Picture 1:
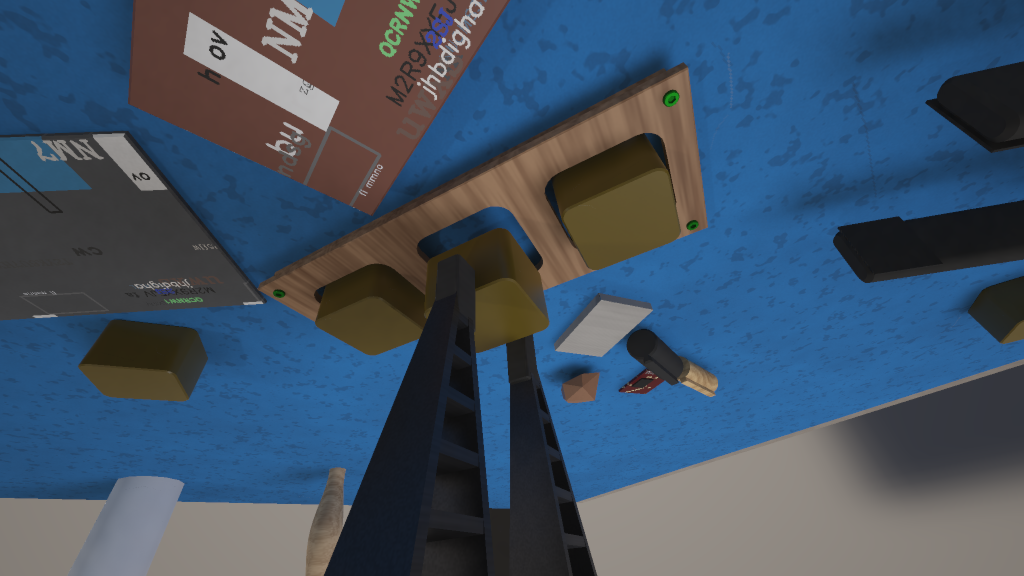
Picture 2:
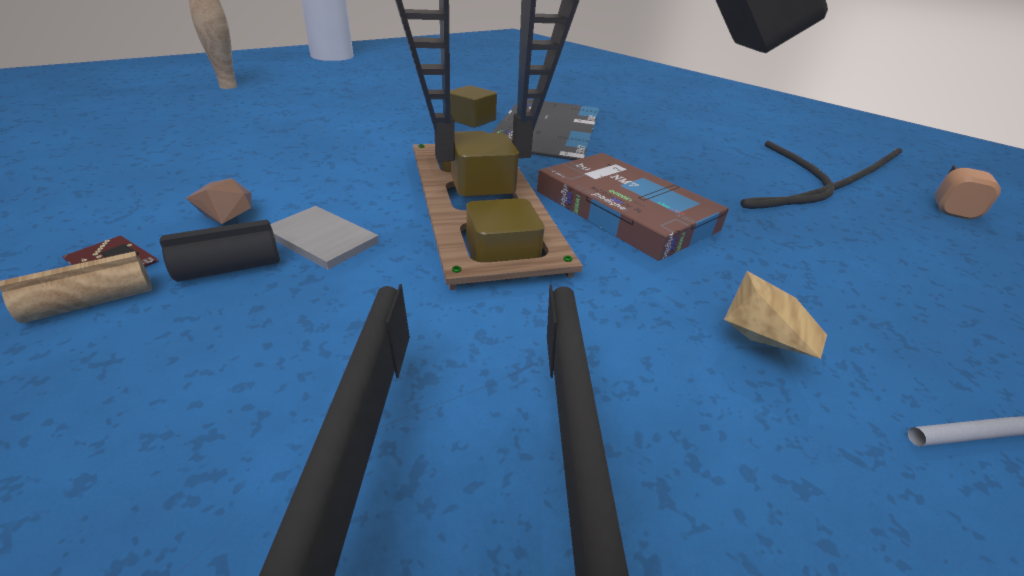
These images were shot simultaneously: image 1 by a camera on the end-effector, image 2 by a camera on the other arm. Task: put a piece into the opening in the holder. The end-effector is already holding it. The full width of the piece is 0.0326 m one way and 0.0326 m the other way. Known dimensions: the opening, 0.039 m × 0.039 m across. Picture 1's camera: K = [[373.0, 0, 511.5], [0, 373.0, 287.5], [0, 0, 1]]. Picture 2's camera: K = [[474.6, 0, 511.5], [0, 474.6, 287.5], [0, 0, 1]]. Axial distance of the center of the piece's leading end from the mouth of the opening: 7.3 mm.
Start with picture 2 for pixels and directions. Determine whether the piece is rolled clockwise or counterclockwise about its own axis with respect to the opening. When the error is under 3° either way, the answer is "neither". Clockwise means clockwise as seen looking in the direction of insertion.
neither
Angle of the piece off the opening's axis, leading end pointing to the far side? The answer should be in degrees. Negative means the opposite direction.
0
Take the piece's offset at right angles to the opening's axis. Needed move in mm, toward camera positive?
-1 mm
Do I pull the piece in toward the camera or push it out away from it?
Push it out away from the camera, 1 mm.
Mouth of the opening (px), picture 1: [482, 257]
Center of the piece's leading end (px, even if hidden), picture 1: [486, 270]
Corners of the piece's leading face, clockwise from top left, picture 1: [424, 261], [503, 224], [541, 278], [472, 306]
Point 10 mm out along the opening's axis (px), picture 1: [483, 276]
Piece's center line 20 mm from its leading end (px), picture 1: [489, 314]
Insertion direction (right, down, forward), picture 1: [-0.09, -0.77, 0.63]
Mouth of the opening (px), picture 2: [482, 193]
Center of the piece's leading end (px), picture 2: [482, 182]
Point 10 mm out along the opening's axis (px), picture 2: [482, 177]
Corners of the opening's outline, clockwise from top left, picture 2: [443, 181], [506, 178], [523, 207], [453, 211]
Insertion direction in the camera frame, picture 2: [-0.06, 0.80, 0.59]
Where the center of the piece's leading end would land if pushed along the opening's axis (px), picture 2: [482, 194]
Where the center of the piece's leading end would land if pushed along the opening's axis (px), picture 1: [485, 255]
